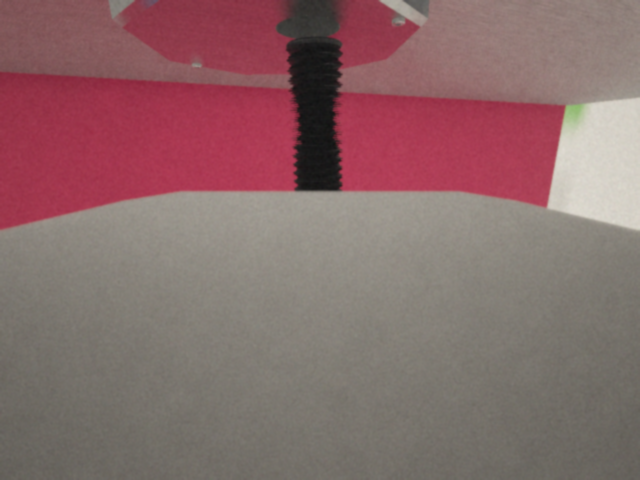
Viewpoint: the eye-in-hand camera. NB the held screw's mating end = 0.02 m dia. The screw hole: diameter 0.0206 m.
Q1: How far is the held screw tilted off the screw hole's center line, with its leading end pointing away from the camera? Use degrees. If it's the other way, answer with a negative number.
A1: -4
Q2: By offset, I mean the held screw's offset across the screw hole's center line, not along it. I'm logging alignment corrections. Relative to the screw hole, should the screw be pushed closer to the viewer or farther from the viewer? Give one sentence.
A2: It should be pushed closer to the viewer.
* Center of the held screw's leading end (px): (314, 43)
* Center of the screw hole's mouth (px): (307, 28)
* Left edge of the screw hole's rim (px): (275, 29)
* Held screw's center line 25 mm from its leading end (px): (316, 121)
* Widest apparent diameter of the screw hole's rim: 64 px
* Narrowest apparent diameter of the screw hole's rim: 24 px
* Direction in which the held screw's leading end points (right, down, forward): [-0.03, -0.93, -0.36]
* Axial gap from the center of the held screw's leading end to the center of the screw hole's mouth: 2.5 mm
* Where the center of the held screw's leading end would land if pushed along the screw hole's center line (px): (313, 34)
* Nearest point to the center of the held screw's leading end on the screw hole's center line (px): (308, 37)
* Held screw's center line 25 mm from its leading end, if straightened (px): (316, 121)
